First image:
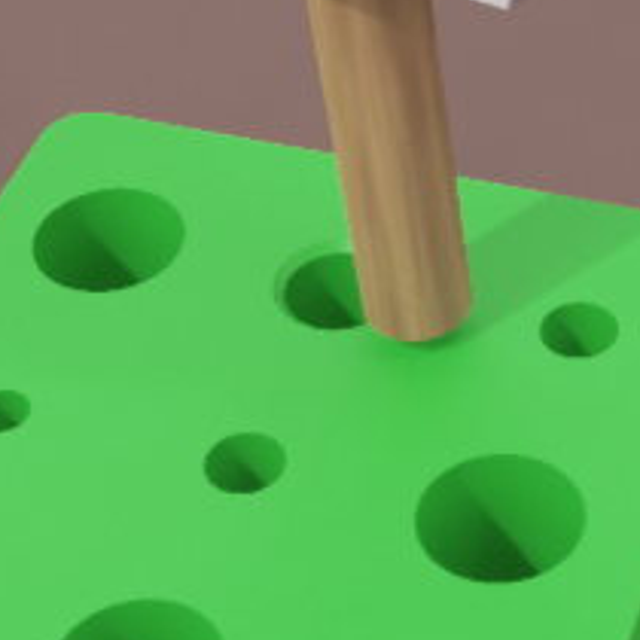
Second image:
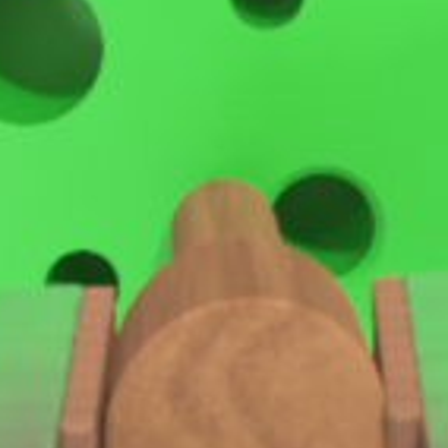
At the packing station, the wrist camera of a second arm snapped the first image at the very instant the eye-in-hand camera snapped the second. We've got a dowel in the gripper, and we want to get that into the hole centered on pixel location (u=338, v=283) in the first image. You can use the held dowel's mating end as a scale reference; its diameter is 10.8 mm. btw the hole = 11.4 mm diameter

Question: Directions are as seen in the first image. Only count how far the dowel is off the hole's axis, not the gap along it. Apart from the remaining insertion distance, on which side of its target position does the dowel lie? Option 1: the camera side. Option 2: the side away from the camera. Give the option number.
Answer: 1
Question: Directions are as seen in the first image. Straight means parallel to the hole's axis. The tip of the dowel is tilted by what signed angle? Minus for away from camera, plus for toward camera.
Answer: +2°
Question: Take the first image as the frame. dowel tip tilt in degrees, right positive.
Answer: 2
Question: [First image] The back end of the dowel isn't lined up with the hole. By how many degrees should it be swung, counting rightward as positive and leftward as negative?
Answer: +2°
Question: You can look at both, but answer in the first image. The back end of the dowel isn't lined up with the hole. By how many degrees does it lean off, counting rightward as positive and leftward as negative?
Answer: -2°
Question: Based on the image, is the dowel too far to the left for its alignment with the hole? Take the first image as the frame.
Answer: No
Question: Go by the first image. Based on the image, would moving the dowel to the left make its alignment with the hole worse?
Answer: No
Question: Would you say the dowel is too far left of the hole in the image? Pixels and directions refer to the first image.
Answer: No
